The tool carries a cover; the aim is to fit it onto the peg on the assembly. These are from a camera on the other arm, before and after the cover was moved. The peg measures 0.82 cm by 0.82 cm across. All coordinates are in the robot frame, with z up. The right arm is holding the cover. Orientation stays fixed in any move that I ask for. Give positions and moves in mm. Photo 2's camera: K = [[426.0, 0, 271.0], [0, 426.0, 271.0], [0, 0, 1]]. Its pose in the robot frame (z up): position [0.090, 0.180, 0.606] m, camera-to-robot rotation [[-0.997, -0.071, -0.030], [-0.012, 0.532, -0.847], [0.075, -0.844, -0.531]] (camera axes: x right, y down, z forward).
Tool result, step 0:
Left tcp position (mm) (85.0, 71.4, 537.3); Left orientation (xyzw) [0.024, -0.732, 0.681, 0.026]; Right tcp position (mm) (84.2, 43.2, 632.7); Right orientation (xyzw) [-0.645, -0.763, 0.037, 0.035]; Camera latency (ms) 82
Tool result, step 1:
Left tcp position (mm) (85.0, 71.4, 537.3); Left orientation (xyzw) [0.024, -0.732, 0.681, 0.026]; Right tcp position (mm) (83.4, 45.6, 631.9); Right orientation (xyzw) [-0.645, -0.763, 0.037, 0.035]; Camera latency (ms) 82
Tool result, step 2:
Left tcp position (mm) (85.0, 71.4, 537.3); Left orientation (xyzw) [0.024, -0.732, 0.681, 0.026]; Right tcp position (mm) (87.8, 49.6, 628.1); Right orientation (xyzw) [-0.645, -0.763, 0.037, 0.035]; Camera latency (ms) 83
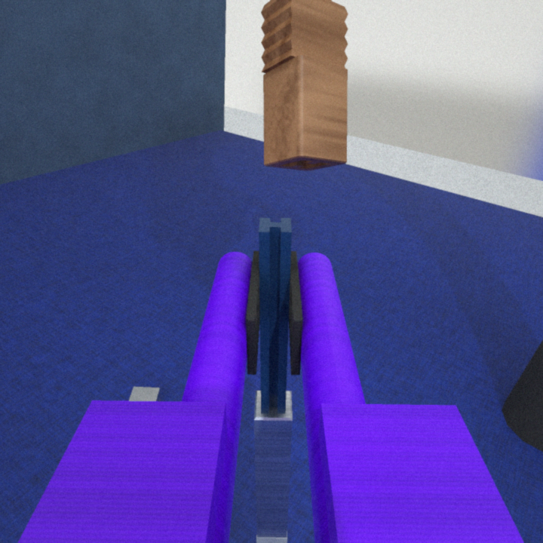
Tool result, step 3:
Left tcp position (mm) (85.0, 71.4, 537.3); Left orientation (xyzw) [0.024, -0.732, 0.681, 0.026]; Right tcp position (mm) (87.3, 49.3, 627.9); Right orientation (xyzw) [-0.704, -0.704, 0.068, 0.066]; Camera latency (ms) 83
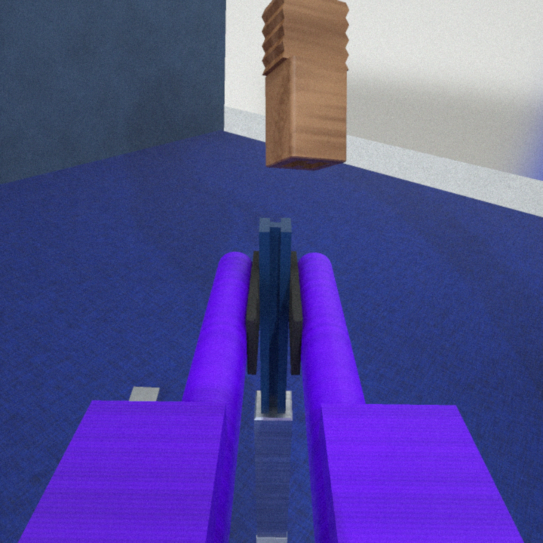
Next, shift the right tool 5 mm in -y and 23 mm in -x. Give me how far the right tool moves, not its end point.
(-23.0, -5.0, 0.0)

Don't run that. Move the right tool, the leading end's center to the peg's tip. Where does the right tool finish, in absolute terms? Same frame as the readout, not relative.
(93.0, 49.5, 611.8)

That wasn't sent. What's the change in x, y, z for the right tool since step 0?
(3.1, 6.1, -4.8)

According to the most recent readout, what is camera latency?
83 ms
